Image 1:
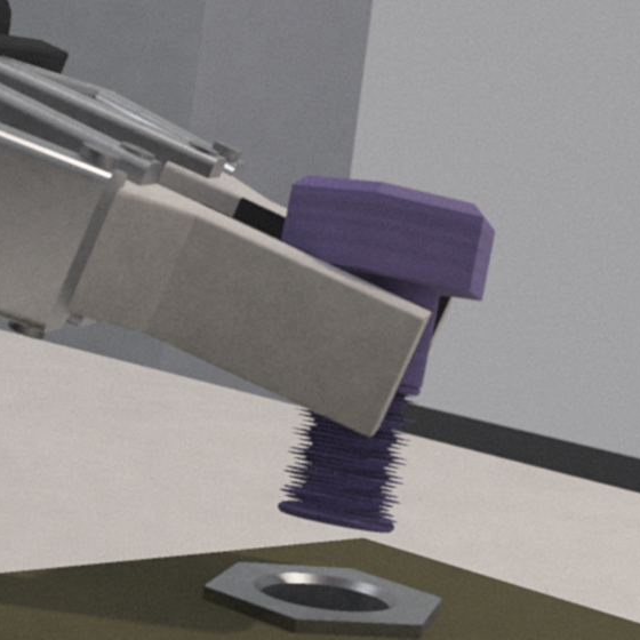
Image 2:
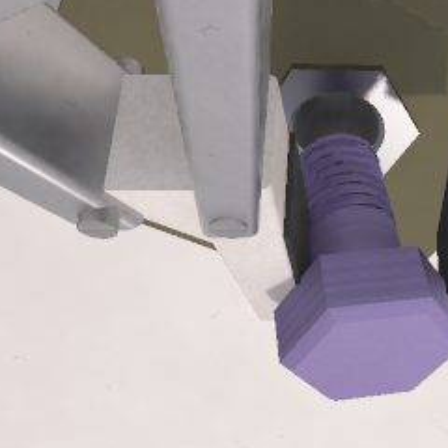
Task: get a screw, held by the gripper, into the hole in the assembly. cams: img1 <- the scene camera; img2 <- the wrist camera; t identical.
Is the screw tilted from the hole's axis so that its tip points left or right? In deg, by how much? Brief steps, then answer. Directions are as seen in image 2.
Tip at (336, 163)
30 mm back along its center line: (363, 291)
If it were straight, that would be at (339, 288)
The difference has a component of 23.8 px right
At about 6.29 px/mm, that's 23.8 / 6.29 = 3.8 mm
Its rear end leans asin(3.8 / 30) = 7° that way, so its tip points left
Final answer: 7° left
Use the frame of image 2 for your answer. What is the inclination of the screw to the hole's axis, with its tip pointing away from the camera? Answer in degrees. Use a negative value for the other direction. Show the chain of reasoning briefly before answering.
Tip at (336, 163)
30 mm back along its center line: (363, 291)
If it were straight, that would be at (339, 288)
The difference has a component of 5.0 px farther from the camera
At about 3.98 px/mm, that's 5.0 / 3.98 = 1.3 mm
Its rear end leans asin(1.3 / 30) = 2° that way, so its tip points closer to the camera
Final answer: -2
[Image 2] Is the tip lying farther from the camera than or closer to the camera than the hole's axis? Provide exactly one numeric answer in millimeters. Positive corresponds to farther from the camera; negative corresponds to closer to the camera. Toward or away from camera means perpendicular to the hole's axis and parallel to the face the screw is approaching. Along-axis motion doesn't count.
0.0
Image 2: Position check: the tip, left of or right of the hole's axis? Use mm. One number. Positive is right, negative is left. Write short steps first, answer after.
Tip at (336, 163), hole at (336, 132)
Gap along the axis ≈ 9.3 mm
Pushed straight in, it lands at (336, 132)
Its miss has a component of 0.4 px left
Scale that way ≈ 5.14 px/mm
Offset = 0.4 / 5.14 = 0.1 mm
Final answer: -0.1
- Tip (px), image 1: (335, 521)
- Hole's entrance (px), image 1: (325, 591)
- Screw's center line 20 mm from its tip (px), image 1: (364, 369)
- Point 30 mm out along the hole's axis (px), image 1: (355, 363)
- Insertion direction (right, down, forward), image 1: [-0.13, 0.99, 0.07]
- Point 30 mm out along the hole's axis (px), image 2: (338, 245)
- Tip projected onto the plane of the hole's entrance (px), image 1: (325, 592)
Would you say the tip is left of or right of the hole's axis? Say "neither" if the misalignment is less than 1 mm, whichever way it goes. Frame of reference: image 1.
neither
